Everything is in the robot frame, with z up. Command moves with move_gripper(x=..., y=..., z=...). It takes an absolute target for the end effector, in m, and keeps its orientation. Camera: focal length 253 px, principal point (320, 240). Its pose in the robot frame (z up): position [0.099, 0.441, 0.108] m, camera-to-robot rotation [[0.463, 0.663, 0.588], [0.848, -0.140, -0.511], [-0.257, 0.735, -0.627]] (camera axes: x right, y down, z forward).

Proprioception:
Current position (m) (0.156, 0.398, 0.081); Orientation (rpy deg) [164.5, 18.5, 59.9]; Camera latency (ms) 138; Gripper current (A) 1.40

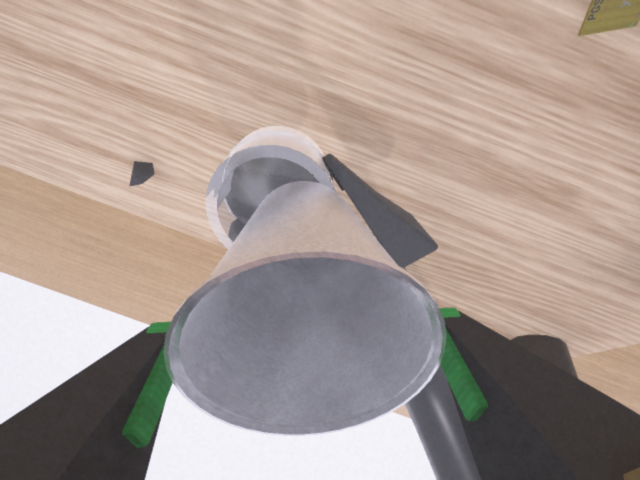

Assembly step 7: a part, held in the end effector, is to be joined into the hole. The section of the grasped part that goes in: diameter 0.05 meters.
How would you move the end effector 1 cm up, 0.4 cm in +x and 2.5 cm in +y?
move_gripper(x=0.160, y=0.423, z=0.091)
